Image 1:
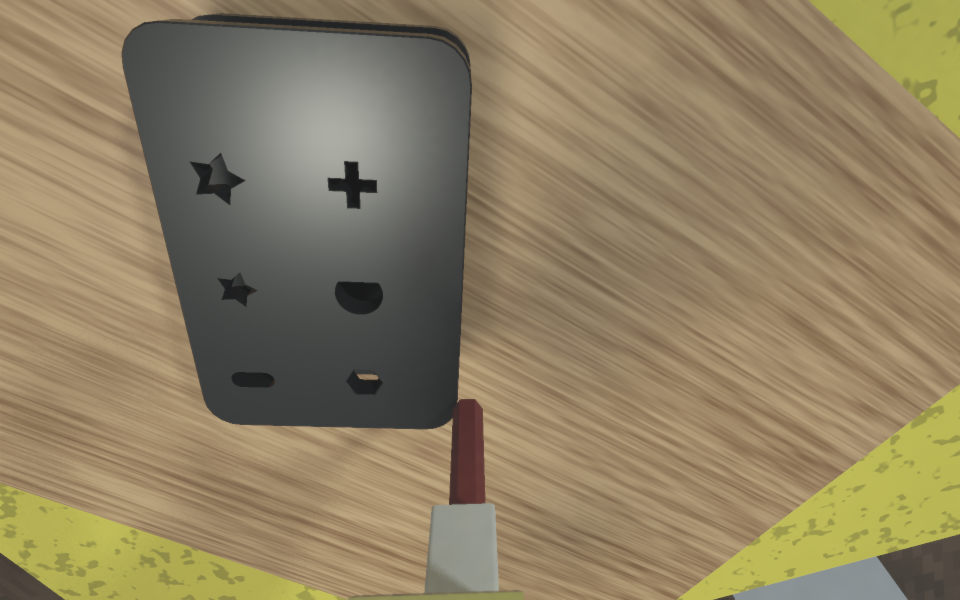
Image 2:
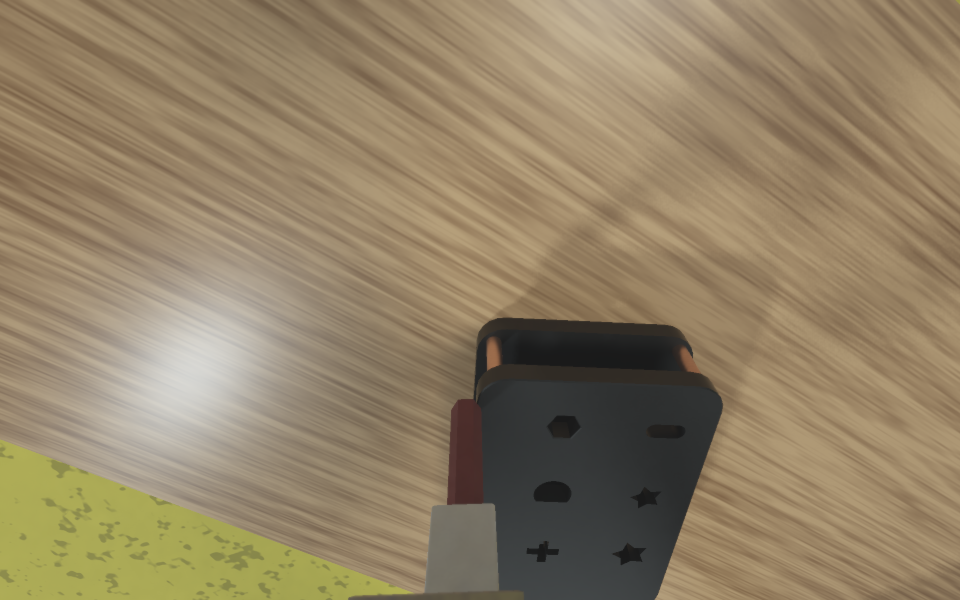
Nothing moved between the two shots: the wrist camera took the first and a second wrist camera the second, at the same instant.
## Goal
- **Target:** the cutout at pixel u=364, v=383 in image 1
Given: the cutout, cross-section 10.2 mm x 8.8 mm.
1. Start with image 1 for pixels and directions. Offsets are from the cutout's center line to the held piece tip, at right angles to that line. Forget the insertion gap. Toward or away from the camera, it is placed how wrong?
Too far away from the camera
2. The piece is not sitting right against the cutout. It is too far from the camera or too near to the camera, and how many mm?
Too far from the camera, by 4.4 mm.
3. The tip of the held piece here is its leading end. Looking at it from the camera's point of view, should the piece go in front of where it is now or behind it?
front
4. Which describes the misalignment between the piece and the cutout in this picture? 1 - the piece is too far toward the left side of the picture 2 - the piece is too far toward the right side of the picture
2
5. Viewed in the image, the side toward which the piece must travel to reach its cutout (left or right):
Left
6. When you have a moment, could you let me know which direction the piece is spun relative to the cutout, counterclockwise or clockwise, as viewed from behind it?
Counterclockwise
